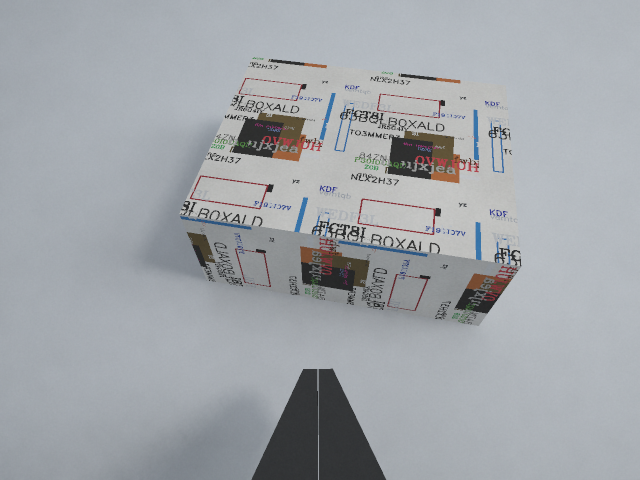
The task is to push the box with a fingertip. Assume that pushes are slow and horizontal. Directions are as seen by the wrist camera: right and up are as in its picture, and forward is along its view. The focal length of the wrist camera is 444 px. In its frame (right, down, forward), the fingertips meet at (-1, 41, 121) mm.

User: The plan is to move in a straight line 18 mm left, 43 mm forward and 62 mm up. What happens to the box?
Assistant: It slides, and turns clockwise by about 25° (seen from above).

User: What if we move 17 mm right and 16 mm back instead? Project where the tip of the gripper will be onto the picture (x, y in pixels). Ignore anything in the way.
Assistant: (391, 415)
